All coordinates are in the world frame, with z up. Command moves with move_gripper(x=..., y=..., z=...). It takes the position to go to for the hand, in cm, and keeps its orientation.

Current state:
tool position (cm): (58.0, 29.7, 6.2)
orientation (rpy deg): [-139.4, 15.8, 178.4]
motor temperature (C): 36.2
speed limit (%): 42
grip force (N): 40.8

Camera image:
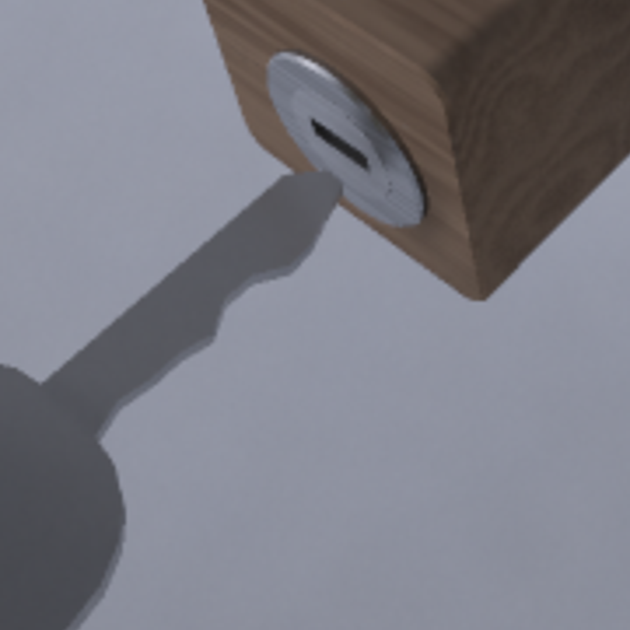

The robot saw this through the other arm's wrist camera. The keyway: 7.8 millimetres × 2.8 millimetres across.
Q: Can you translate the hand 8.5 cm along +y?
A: move_gripper(x=58.0, y=38.2, z=6.2)
